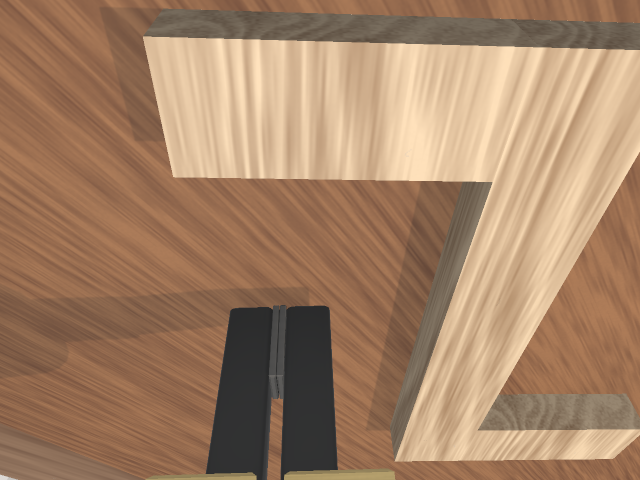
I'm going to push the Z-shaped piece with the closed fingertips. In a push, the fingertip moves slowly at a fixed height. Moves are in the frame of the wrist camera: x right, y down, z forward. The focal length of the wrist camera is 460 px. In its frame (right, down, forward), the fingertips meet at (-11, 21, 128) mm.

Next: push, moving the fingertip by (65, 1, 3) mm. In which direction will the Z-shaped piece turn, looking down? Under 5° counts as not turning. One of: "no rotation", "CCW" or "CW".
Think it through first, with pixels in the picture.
The push goes from (281, 316) to (509, 318).
In the picture, it goes mostly right.
The center of mass is at (475, 321).
The push's line passes through the center of mass.
Pushing right, through the center of mass, slides it with almost no turn.
Answer: no rotation

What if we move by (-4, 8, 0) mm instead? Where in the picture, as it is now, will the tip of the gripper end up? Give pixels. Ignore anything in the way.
(266, 346)

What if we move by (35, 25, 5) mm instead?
(405, 401)
